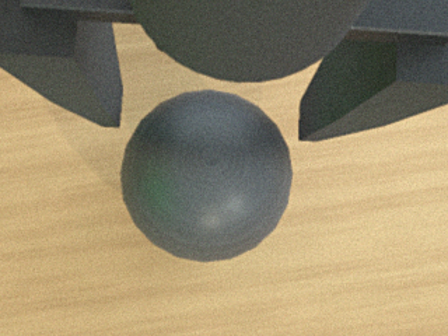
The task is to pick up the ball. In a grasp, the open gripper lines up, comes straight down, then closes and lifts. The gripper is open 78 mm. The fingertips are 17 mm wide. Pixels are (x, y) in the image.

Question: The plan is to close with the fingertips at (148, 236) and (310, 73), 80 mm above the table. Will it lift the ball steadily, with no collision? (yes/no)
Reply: no
